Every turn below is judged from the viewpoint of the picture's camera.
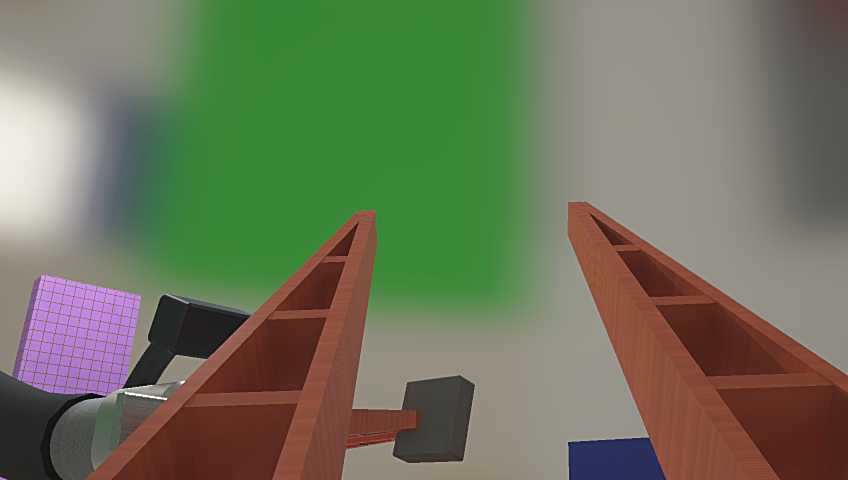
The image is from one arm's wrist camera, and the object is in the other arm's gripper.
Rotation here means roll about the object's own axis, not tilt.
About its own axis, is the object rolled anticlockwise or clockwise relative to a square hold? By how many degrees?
Clockwise, 14°
